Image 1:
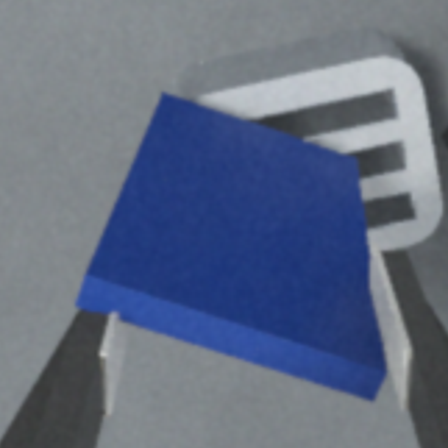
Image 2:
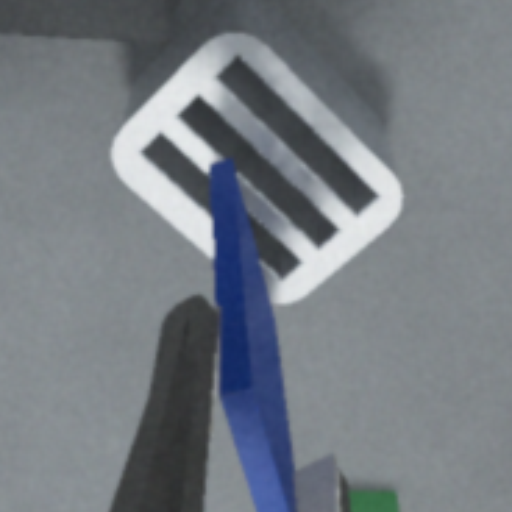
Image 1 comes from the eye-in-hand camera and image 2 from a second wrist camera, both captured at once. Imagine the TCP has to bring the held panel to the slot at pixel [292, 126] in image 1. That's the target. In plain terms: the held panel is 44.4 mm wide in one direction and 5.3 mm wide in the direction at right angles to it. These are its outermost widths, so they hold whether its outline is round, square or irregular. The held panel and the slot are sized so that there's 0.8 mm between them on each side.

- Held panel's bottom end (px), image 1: [256, 135]
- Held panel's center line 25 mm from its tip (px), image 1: [251, 178]
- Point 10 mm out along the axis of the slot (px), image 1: [295, 139]
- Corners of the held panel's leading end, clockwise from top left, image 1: [162, 91], [356, 157], [347, 178], [155, 113]
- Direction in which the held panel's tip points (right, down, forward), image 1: [0.04, -0.37, 0.93]
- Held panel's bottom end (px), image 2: [244, 245]
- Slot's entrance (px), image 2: [223, 209]
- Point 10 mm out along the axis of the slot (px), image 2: [222, 229]
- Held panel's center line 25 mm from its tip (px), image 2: [249, 302]
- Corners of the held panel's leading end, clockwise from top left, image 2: [208, 162], [232, 157], [275, 320], [254, 325]
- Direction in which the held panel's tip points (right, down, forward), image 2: [-0.07, -0.59, 0.80]
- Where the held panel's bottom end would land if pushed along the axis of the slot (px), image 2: [244, 235]
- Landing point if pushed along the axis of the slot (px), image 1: [256, 128]

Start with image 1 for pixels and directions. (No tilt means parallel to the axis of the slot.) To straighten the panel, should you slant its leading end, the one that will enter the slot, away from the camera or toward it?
away

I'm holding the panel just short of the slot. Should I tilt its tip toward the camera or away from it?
Away from the camera.

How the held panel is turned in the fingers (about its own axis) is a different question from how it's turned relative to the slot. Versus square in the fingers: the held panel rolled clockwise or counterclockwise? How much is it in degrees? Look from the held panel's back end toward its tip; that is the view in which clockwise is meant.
19.6° clockwise

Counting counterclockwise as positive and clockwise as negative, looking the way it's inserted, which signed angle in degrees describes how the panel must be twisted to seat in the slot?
31.8°
